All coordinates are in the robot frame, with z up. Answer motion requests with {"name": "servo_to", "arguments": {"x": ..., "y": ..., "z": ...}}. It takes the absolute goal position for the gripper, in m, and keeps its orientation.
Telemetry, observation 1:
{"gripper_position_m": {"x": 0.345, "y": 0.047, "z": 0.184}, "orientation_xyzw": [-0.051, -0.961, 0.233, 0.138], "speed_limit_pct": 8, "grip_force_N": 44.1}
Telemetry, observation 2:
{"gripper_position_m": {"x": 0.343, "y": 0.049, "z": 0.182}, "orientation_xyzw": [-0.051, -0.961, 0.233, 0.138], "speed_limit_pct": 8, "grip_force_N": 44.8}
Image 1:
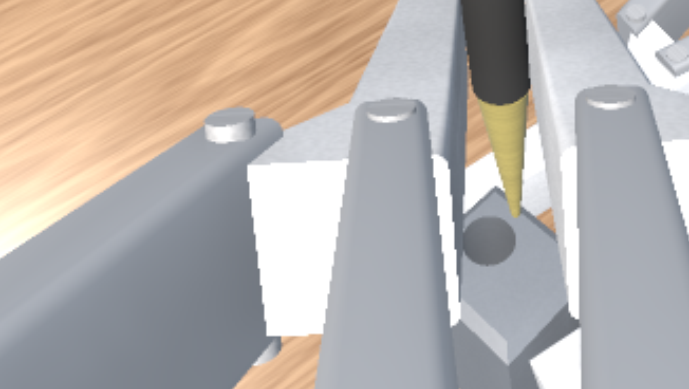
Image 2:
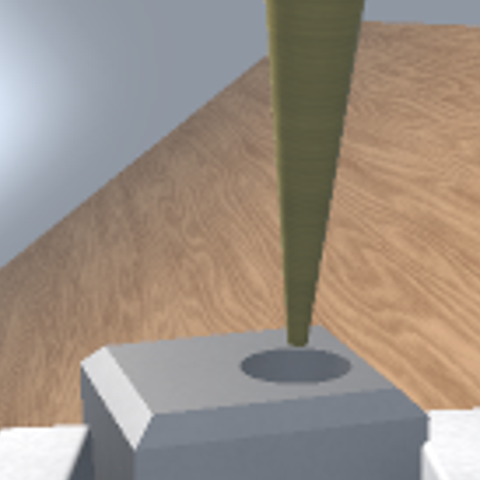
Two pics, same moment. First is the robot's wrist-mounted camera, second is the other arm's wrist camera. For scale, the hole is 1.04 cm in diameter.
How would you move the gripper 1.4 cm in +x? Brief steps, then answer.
Now at {"x": 0.343, "y": 0.049, "z": 0.182}
Move by {"x": 0.014, "y": 0.000, "z": 0.000}
x: 0.343 + 0.014 = 0.357
y: 0.049 + 0.000 = 0.049
z: 0.182 + 0.000 = 0.182
Answer: {"name": "servo_to", "arguments": {"x": 0.357, "y": 0.049, "z": 0.182}}

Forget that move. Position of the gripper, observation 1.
{"x": 0.345, "y": 0.047, "z": 0.184}

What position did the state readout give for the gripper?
{"x": 0.343, "y": 0.049, "z": 0.182}
